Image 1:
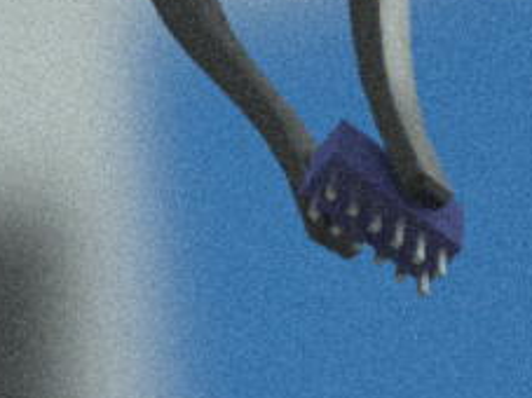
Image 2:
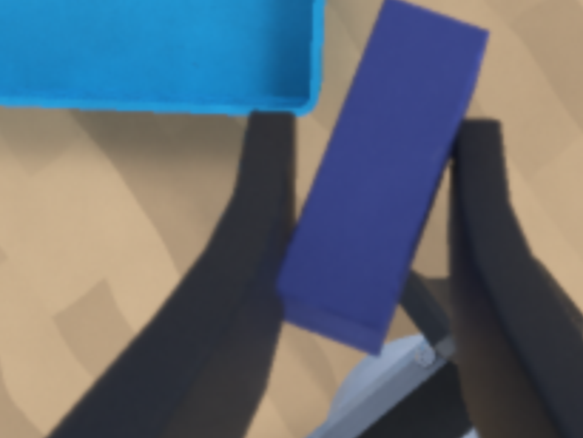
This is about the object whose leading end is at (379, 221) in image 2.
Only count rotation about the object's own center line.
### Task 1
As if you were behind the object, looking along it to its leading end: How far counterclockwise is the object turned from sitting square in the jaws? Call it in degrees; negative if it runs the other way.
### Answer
-18.3
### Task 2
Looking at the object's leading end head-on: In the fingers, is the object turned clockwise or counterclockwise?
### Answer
Counterclockwise
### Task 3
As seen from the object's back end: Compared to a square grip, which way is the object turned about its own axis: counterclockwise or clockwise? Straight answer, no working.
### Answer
Clockwise
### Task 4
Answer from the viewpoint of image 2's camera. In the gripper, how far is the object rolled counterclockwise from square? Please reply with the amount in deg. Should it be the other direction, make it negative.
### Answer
-18.3
